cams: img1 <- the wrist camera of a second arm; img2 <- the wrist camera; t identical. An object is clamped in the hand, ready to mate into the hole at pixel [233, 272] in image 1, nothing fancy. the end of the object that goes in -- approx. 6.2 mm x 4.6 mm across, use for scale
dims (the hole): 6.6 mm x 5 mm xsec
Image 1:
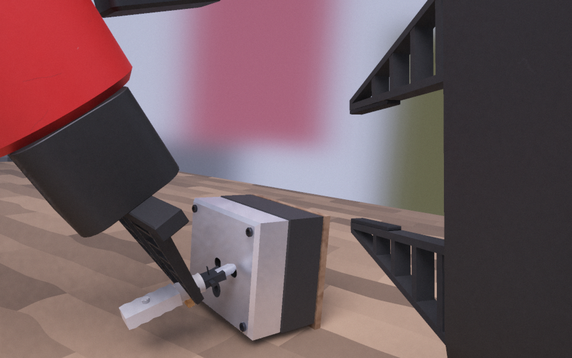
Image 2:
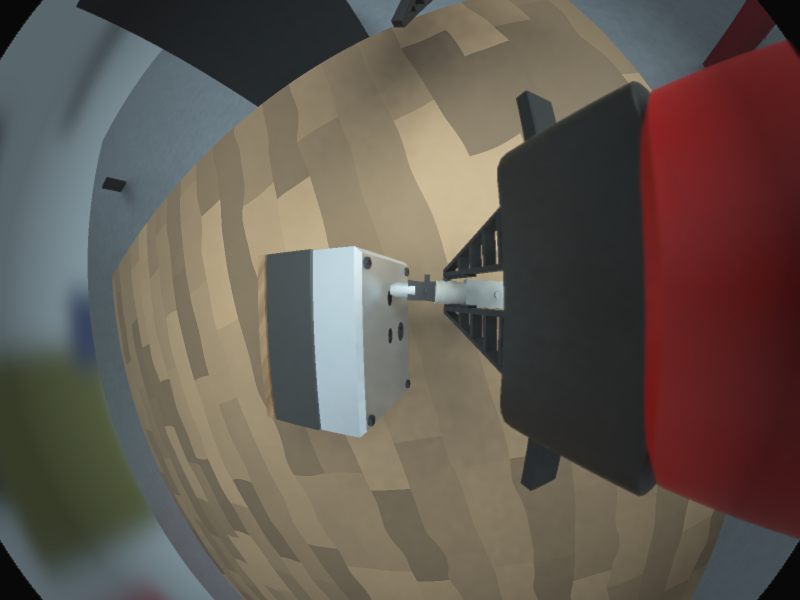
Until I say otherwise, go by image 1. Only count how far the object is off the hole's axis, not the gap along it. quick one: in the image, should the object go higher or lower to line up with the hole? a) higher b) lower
b
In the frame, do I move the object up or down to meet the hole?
down
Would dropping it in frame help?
Yes
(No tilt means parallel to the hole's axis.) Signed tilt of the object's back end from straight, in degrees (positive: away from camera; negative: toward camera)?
+10°
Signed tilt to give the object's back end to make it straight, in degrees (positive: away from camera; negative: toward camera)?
-10°
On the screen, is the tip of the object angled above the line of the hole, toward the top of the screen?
Yes
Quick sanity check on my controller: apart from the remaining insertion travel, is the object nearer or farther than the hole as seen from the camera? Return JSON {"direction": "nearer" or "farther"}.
{"direction": "nearer"}
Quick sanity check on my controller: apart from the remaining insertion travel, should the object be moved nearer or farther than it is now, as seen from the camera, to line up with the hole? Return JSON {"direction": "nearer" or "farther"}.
{"direction": "farther"}
